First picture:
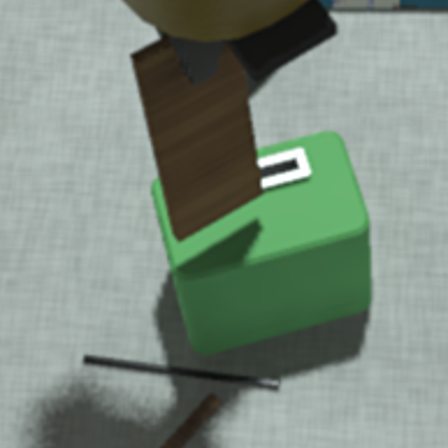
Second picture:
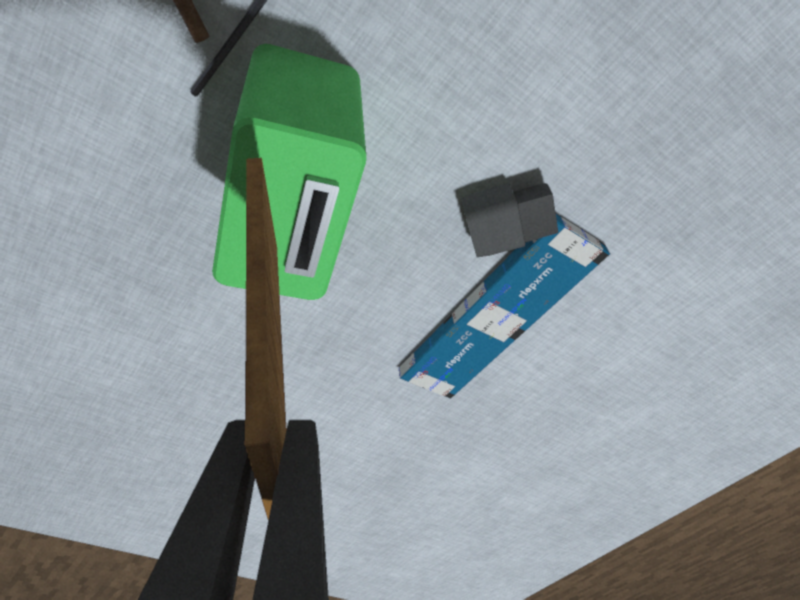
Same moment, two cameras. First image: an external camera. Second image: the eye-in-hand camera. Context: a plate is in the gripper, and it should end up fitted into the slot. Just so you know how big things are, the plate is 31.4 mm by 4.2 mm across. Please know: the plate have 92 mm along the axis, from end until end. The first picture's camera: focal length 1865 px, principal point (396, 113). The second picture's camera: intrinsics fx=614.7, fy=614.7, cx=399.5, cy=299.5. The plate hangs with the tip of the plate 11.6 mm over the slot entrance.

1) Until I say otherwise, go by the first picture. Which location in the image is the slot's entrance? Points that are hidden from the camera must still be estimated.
(251, 175)

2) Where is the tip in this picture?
(218, 214)

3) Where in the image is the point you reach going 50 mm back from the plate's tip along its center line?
(200, 121)

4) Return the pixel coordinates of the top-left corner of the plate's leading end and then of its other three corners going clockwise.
(172, 234), (257, 186), (264, 194), (178, 243)

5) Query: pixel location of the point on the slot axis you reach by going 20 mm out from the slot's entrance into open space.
(246, 145)

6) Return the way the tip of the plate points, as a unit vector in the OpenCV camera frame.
[0.03, 0.59, 0.81]

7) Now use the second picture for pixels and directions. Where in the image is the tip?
(262, 205)

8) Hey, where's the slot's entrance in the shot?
(310, 232)

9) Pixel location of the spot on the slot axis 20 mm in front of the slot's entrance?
(308, 270)

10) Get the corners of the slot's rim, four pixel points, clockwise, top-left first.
(313, 189), (329, 192), (307, 270), (293, 267)

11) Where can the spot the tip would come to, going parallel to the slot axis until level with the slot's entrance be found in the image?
(266, 184)

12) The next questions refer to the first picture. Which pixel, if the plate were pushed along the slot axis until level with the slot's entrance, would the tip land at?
(221, 231)

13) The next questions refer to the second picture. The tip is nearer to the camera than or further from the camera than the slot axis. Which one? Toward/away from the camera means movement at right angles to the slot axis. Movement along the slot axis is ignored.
Nearer

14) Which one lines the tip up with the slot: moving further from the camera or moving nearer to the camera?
Further

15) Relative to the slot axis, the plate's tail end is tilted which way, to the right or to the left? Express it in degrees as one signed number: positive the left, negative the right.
-6

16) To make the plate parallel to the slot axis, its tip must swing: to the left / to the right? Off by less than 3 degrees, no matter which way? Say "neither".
Right

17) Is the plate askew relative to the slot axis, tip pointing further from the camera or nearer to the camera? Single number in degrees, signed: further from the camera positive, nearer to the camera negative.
-1

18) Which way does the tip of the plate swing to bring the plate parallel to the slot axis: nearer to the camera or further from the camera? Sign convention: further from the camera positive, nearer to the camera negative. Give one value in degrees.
+1

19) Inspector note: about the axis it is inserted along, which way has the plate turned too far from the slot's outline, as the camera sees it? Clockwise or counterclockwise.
counterclockwise

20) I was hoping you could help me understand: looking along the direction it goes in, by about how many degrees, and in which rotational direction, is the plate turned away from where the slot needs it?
17° counterclockwise

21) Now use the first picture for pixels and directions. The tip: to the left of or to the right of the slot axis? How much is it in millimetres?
Left, 12.3 mm

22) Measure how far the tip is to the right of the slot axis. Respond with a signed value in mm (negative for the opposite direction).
-12.3
